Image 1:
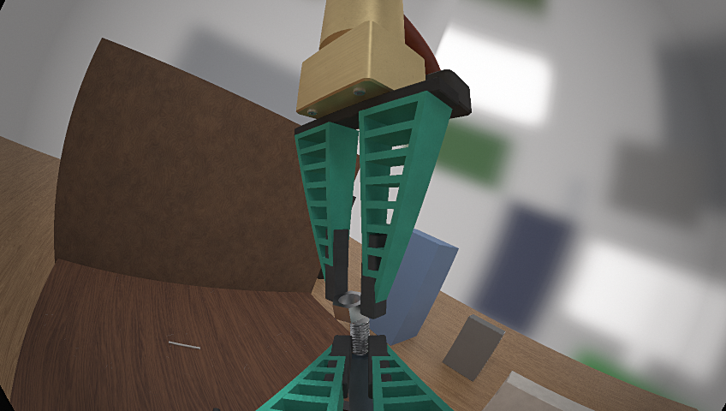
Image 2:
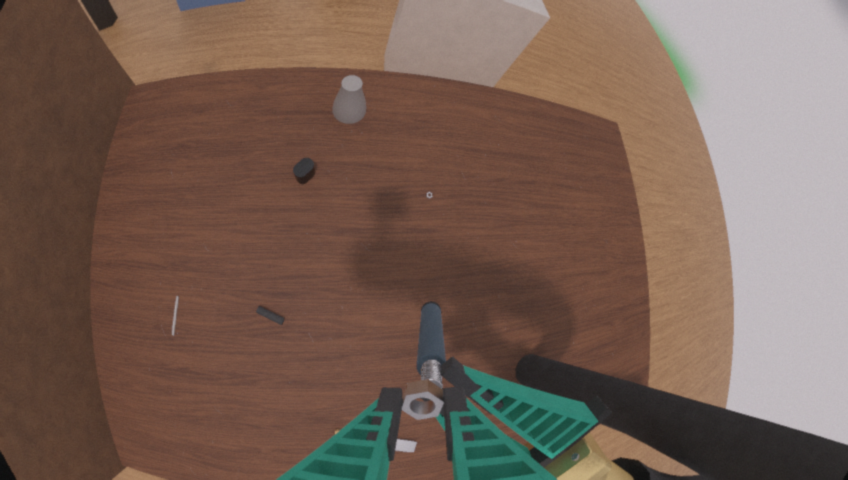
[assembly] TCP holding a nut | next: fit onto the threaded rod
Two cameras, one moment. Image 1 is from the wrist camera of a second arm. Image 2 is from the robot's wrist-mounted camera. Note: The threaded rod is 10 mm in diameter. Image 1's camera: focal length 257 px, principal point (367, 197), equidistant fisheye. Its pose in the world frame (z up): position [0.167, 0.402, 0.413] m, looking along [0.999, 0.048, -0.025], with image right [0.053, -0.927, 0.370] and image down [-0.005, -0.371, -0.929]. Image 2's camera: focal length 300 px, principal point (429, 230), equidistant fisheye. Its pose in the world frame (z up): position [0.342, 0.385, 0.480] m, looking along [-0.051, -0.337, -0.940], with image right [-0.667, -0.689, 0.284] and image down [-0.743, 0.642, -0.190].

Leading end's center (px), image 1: (352, 313)
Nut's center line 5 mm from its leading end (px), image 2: (422, 400)
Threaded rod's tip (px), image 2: (431, 388)
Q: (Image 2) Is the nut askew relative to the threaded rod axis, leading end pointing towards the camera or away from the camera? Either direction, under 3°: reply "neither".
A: Towards
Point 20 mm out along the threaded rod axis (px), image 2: (431, 415)
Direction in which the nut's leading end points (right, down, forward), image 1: [0.11, 0.99, 0.11]
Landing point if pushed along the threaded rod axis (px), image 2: (422, 390)
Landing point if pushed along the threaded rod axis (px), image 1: (352, 317)
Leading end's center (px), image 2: (422, 393)
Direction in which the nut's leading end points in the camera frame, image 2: [0.00, -0.21, 0.98]
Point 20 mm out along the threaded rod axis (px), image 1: (358, 281)
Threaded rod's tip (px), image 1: (359, 319)
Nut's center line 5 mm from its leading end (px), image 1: (350, 305)
